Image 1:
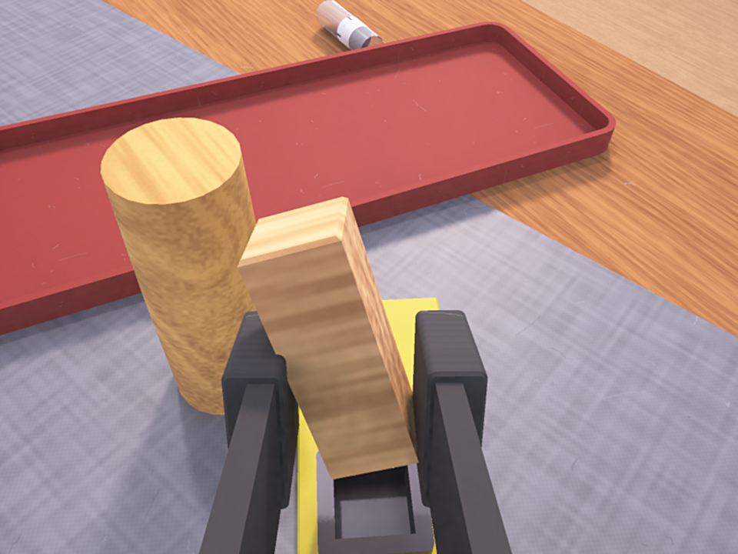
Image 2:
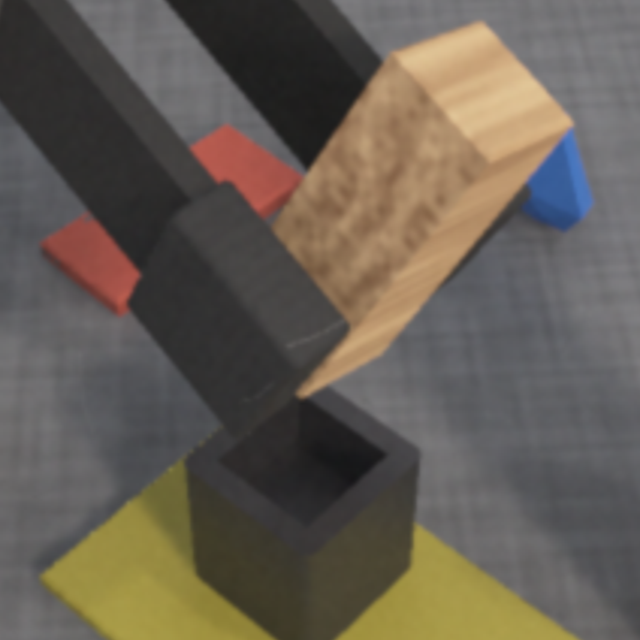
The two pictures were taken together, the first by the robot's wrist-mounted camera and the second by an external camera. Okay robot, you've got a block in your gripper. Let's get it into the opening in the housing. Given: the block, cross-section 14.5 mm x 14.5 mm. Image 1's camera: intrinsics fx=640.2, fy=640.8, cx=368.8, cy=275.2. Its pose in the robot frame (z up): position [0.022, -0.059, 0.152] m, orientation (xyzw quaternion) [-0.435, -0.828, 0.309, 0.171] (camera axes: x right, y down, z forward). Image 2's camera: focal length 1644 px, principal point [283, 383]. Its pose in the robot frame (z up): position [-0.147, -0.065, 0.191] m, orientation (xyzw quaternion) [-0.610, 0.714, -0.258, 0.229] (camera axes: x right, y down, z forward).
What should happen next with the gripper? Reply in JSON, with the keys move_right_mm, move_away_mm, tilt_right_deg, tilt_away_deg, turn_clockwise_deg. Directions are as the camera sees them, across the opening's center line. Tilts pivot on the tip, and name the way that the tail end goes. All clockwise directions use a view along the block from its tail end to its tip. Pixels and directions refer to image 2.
{"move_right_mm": 0.3, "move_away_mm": 0.0, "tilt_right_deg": -26, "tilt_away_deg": 2, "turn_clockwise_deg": -3}
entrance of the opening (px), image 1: [372, 496]
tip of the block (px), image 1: [376, 441]
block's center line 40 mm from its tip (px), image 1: [297, 236]
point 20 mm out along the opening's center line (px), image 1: [374, 450]
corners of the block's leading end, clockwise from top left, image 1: [342, 422], [413, 408], [415, 463], [336, 478]
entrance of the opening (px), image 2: [302, 457]
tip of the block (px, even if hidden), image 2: [299, 331]
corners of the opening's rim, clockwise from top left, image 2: [216, 460], [298, 391], [388, 454], [306, 528]
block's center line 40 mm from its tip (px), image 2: [479, 94]
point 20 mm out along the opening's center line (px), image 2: [302, 352]
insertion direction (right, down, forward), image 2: [0.01, 0.65, 0.76]
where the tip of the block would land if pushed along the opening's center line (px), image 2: [300, 457]
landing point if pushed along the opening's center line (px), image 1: [373, 497]
